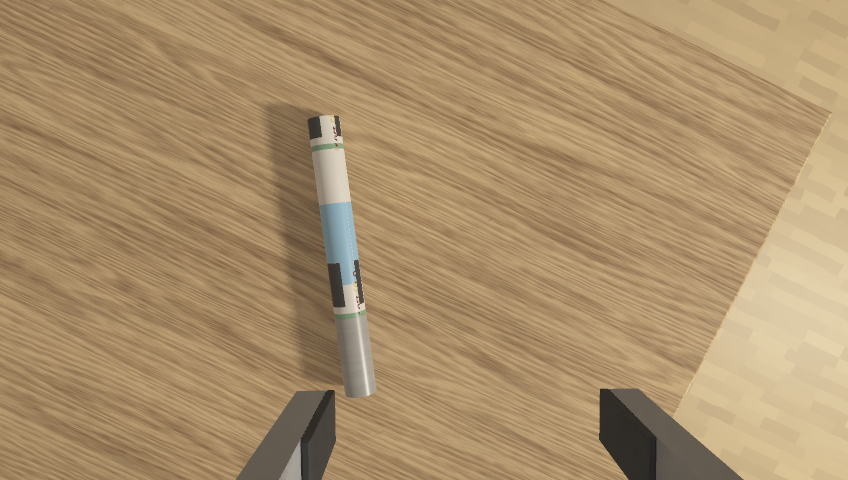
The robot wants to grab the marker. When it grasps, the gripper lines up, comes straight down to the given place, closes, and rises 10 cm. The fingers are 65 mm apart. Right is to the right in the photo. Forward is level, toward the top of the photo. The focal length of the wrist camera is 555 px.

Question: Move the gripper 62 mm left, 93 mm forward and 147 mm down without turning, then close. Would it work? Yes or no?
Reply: Yes

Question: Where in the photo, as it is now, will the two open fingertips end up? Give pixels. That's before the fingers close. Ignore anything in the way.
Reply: (257, 123) and (387, 122)

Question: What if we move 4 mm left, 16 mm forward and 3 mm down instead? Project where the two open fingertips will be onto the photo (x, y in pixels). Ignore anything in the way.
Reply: (319, 347) and (579, 345)

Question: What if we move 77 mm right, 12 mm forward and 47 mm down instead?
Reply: (591, 326) and (788, 324)
